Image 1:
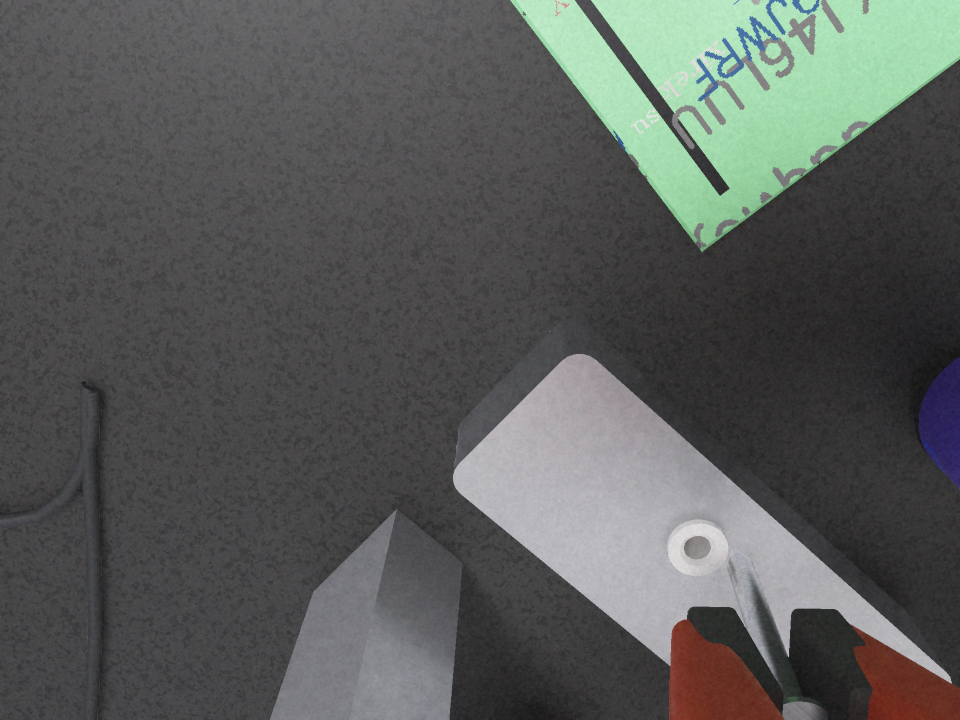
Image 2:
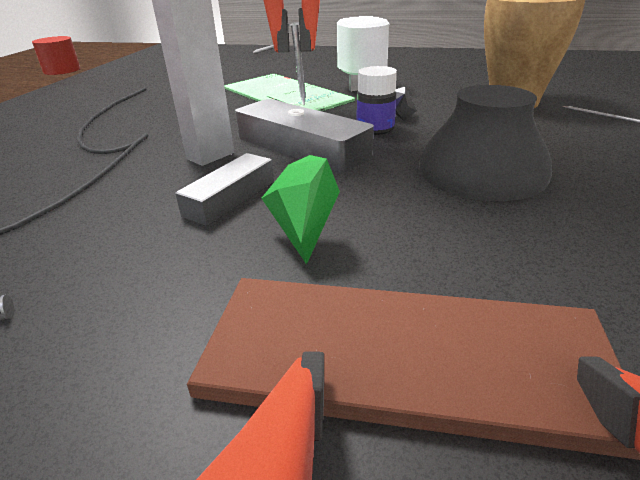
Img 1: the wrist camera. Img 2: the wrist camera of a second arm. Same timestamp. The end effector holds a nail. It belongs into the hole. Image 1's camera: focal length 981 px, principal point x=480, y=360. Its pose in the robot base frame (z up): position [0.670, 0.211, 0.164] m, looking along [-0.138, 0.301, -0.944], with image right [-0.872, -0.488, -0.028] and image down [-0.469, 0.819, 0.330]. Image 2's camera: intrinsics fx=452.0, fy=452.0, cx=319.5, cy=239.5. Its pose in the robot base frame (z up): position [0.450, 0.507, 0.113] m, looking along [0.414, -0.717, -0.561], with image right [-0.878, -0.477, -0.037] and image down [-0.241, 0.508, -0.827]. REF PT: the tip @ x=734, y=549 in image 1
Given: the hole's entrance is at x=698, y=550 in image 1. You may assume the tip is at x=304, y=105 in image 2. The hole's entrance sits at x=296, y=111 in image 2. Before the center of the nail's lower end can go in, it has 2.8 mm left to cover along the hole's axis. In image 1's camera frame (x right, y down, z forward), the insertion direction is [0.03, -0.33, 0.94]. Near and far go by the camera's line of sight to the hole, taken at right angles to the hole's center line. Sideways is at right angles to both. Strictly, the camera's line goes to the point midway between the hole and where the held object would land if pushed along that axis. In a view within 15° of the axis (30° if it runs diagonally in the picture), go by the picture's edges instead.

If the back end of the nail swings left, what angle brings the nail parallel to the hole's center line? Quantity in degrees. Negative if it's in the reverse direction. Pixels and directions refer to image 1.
-2
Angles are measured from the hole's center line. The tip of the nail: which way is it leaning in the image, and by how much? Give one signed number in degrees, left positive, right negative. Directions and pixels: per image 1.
-2°
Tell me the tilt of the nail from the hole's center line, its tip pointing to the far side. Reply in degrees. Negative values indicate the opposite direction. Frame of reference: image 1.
+5
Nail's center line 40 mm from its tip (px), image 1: x=785, y=696
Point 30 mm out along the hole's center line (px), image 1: x=738, y=663
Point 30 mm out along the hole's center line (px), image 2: x=292, y=61
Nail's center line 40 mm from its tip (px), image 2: x=295, y=37
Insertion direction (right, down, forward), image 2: [0.04, 0.83, 0.56]
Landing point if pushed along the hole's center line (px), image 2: x=304, y=110
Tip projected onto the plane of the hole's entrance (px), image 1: x=730, y=540
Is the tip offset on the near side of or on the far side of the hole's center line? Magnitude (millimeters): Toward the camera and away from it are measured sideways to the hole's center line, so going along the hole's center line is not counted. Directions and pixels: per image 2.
Far side, 1.6 mm
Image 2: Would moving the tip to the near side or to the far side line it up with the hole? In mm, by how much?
Near side, 1.6 mm
